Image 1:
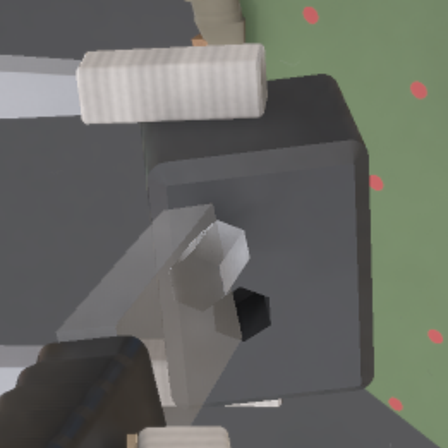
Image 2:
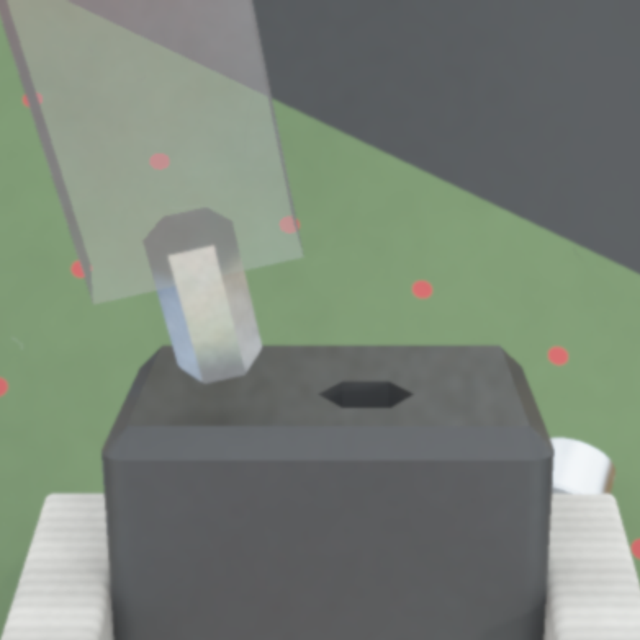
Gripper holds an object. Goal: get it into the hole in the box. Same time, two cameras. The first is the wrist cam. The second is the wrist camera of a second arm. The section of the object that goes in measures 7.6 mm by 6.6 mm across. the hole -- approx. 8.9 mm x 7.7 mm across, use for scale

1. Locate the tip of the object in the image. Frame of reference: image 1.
[223, 246]
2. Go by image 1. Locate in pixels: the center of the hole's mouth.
[242, 314]
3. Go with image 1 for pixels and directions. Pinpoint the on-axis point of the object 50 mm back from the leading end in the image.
[103, 413]
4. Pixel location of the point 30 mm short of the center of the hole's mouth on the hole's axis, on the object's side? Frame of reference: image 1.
[269, 440]
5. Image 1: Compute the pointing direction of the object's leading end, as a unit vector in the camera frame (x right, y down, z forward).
[0.32, -0.39, 0.86]
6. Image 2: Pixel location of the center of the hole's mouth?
[366, 394]
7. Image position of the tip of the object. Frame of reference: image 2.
[221, 359]
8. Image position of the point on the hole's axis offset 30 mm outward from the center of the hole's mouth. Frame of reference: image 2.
[367, 56]
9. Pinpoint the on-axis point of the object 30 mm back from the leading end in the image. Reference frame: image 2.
[138, 43]
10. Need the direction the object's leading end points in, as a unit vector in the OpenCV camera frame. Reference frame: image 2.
[0.15, 0.76, 0.63]
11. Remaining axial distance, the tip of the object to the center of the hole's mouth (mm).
4.0 mm
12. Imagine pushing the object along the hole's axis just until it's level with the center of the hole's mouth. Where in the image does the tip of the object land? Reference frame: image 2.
[222, 401]
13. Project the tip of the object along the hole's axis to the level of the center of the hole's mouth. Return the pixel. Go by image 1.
[220, 232]
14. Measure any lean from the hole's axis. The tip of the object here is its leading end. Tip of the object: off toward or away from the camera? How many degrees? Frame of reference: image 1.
Away, 11°
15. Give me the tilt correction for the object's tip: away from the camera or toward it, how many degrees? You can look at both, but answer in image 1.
Toward the camera, 11°
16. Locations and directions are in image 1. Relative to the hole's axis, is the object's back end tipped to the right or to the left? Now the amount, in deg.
Left, 18°
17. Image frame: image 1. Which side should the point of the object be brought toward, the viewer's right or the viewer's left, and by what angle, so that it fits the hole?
The viewer's left, 18°
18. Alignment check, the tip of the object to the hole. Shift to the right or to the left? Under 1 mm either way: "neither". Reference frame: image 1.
neither
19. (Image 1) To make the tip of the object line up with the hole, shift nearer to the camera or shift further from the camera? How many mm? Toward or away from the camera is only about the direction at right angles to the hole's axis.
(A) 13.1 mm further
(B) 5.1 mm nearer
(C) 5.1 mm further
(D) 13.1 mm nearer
A
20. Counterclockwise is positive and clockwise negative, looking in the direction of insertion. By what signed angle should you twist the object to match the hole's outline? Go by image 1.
-9°
